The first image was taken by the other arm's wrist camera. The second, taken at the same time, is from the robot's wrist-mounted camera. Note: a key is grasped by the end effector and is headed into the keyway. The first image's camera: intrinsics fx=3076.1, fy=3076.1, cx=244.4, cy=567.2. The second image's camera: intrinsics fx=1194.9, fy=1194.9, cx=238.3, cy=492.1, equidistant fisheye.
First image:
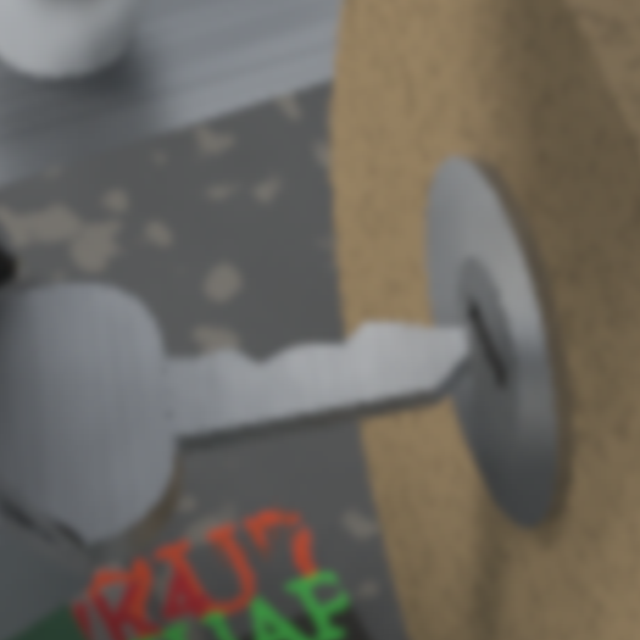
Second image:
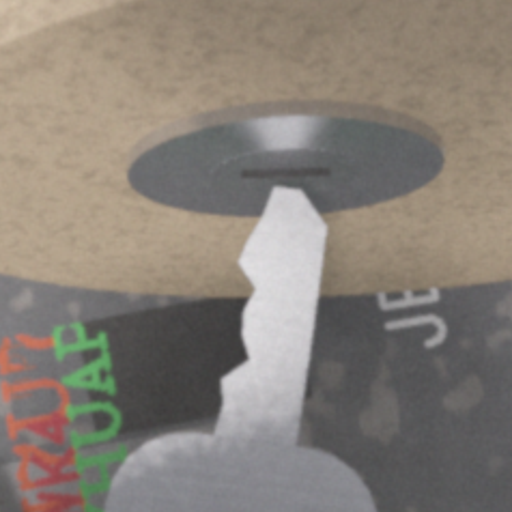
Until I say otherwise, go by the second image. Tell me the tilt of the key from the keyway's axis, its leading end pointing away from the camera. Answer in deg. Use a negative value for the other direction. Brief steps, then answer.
If it were straight, the key would be seen about 73° from end-on
It's seen about 83° from end-on
Its back end leans 83 - 73 = 10° further from the camera, so its leading end points nearer to the camera
So: -10
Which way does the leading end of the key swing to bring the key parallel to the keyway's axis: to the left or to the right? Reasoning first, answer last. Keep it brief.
Leading end at (287, 190)
20 mm back along its center line: (258, 400)
If it were straight, that would be at (298, 401)
The difference has a component of 40.8 px to the left
At about 10.83 px/mm, that's 40.8 / 10.83 = 3.8 mm
Its back end leans asin(3.8 / 20) = 11° that way, so its leading end points to the right
So: left
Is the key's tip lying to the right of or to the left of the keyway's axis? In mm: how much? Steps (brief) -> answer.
Leading end at (287, 190), keyway at (286, 173)
Gap along the axis ≈ 1.8 mm
Pushed straight in, it lands at (286, 172)
Its miss has a component of 0.2 px to the right
Scale that way ≈ 10.65 px/mm
Offset = 0.2 / 10.65 = 0.0 mm
So: 0.0 mm
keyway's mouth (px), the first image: (488, 344)
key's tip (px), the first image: (466, 348)
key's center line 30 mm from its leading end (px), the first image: (93, 420)
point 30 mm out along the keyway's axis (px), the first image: (119, 425)
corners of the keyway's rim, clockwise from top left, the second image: (241, 169), (331, 166), (329, 176), (241, 179)
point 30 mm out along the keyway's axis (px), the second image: (302, 491)
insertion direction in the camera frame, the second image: [-0.04, -1.00, 0.05]
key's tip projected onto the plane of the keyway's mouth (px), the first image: (488, 344)
